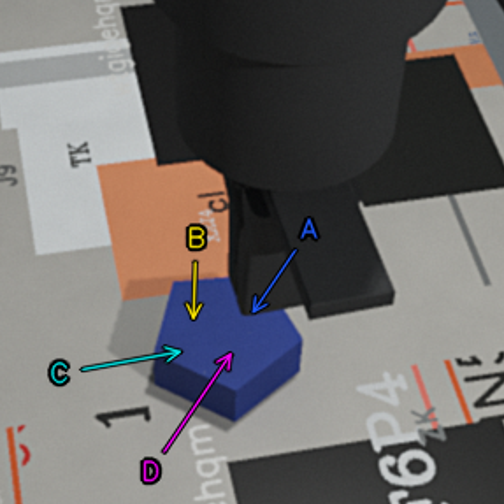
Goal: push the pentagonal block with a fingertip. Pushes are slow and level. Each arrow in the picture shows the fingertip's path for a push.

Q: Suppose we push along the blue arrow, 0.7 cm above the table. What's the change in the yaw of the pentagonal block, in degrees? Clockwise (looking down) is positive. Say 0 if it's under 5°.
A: 0

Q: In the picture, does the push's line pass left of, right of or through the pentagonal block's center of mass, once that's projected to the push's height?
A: Through it

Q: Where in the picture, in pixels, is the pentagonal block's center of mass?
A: (225, 342)

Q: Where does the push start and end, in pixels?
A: From (295, 250) to (253, 311)
